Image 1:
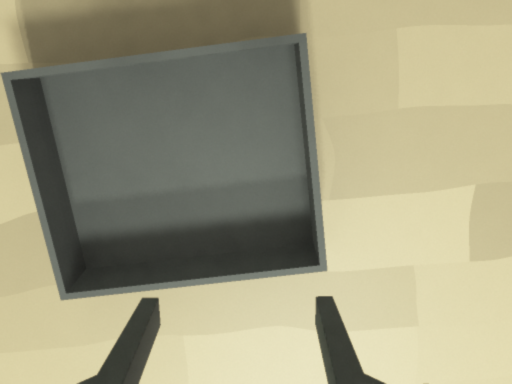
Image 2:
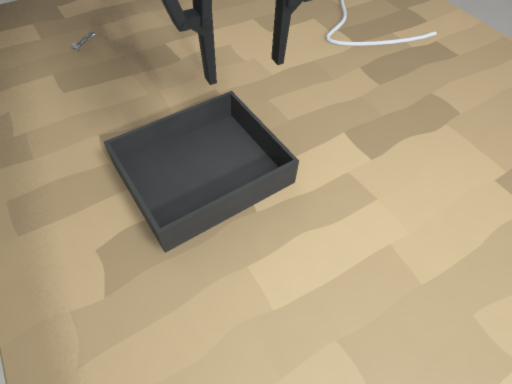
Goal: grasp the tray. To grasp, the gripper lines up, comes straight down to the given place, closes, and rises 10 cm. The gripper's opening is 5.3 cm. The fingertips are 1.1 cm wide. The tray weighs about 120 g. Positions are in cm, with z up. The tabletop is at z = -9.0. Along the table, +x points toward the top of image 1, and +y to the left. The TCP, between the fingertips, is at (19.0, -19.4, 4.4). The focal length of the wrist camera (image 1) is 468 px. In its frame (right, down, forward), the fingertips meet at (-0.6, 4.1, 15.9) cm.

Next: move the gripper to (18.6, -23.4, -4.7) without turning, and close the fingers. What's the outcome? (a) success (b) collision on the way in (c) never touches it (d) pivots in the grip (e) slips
c

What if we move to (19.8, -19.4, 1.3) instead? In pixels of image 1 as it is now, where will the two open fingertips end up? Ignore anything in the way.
(174, 252) and (307, 251)
